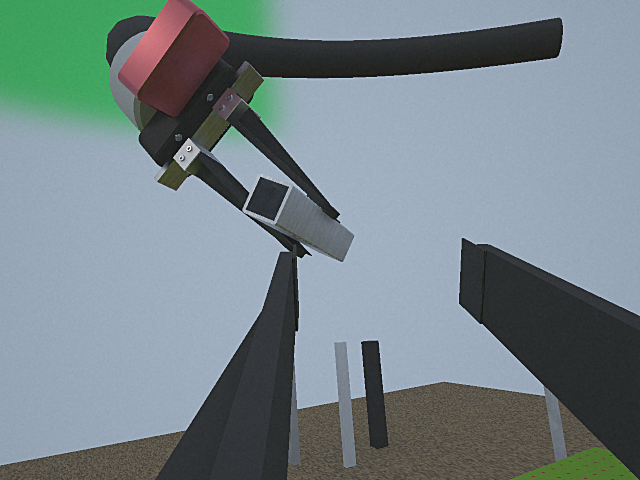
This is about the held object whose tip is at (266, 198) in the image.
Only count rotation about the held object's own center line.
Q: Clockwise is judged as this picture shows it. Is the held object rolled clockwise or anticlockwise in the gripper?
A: anticlockwise
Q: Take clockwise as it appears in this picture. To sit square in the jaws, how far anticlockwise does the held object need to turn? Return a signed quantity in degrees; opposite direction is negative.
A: -20
